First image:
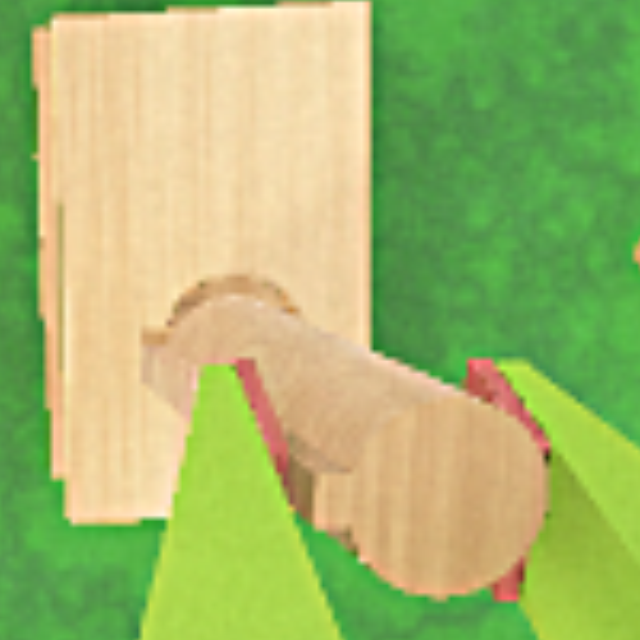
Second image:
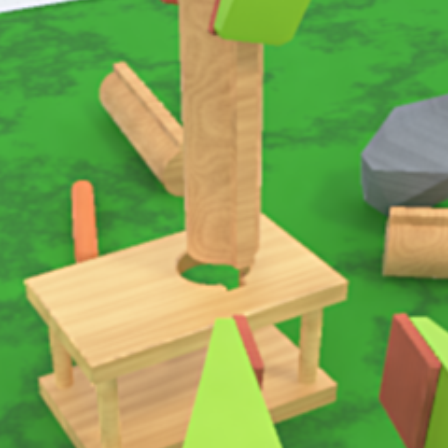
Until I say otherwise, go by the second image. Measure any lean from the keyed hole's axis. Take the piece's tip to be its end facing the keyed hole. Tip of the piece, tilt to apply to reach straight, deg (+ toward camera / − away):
-3°

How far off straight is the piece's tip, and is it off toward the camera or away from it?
3°, toward the camera

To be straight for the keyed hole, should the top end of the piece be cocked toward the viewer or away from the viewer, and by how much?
Toward the viewer, 3°

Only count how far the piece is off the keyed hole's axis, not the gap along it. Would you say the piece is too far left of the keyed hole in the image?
No
